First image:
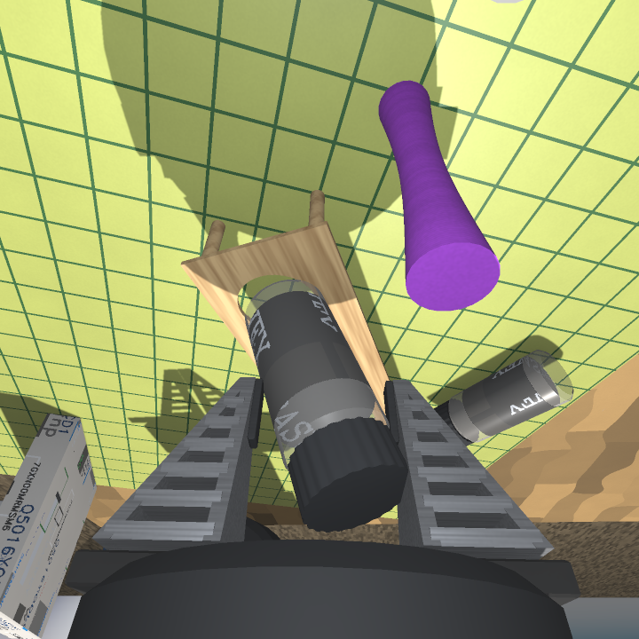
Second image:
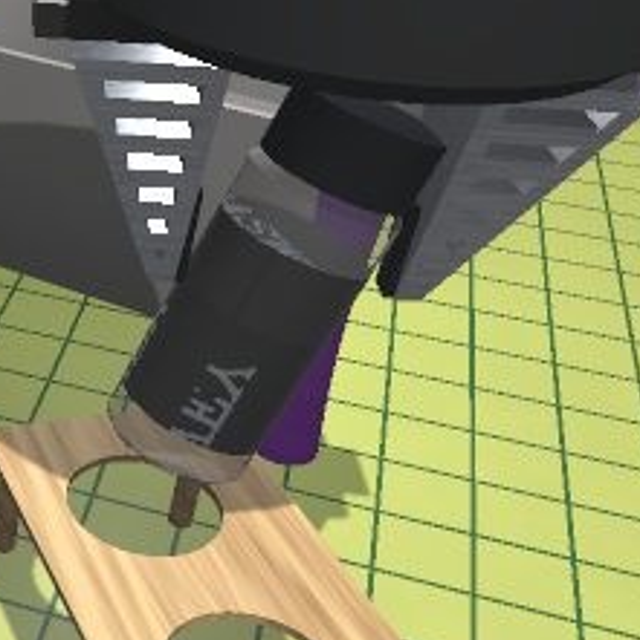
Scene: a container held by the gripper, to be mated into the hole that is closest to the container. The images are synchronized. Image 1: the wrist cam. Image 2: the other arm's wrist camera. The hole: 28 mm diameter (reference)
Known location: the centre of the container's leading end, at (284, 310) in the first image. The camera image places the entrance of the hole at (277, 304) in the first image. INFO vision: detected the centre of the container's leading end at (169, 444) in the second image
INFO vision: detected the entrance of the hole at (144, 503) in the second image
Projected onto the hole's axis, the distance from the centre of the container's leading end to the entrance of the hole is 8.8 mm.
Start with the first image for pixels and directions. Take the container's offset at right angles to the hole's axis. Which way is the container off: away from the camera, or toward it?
toward
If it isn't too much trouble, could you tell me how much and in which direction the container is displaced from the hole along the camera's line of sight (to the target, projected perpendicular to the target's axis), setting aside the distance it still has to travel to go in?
7 mm toward the camera
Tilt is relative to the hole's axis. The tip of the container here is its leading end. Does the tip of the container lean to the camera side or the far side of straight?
It leans to the far side, by 9.8°.
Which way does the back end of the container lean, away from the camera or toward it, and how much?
Toward the camera, 9.8 degrees.
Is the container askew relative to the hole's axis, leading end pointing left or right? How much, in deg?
Left, 17.1°
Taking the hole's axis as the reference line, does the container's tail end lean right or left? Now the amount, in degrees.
Right, 17.1°
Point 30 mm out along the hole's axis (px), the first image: (269, 375)
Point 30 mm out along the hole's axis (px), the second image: (173, 368)
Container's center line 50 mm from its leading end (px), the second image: (315, 204)
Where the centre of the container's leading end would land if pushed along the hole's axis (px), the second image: (160, 481)
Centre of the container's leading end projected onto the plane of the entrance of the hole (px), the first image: (286, 291)
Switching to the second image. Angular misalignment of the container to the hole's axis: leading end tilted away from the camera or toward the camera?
Toward
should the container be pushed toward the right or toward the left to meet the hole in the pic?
toward the left
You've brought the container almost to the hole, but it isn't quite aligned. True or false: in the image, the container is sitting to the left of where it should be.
False
